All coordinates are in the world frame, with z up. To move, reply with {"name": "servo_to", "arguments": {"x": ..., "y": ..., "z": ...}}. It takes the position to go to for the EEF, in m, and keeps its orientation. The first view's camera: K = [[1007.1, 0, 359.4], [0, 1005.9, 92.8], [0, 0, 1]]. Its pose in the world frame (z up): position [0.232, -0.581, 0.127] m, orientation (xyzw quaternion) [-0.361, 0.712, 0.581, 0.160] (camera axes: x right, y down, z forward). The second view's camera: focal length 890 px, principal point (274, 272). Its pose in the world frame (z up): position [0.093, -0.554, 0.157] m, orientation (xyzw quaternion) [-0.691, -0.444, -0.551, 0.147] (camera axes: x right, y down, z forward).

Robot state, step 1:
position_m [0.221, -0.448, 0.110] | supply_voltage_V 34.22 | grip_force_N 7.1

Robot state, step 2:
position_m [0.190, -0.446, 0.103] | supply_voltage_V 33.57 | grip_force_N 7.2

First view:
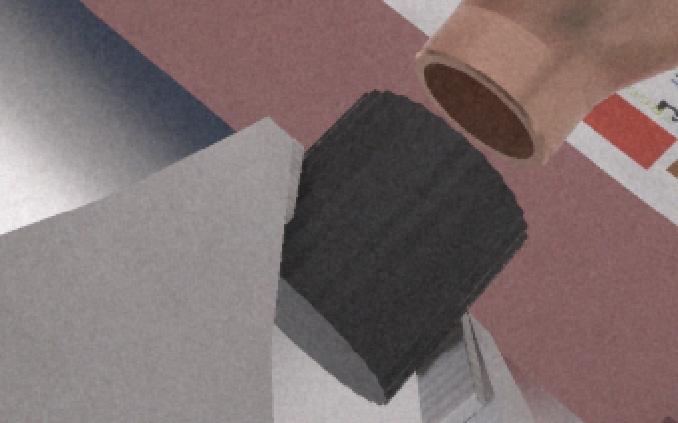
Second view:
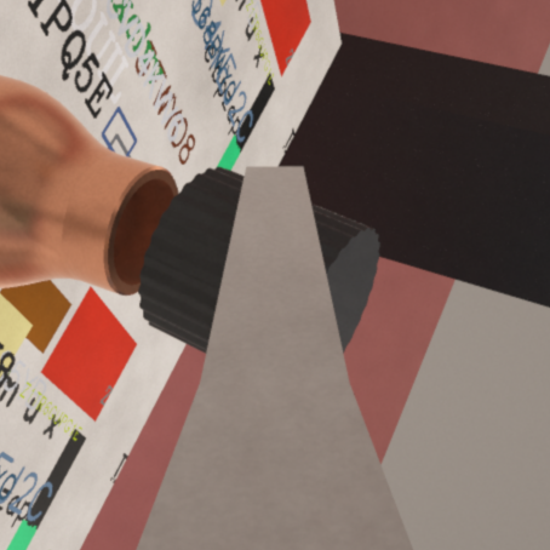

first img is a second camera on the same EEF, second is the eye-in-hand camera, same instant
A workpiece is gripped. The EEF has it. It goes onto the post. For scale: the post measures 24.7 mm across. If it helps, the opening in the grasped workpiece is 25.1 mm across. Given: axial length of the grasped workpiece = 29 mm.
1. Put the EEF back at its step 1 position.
{"name": "servo_to", "arguments": {"x": 0.221, "y": -0.448, "z": 0.110}}
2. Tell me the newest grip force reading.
7.2 N
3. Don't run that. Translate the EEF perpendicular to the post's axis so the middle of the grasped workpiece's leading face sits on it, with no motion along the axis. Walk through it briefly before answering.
Now at [0.190, -0.446, 0.103]
Move by [0.001, 0.002, 0.000]
x: 0.190 + 0.001 = 0.191
y: -0.446 + 0.002 = -0.444
z: 0.103 + 0.000 = 0.103
Final answer: {"name": "servo_to", "arguments": {"x": 0.191, "y": -0.444, "z": 0.103}}
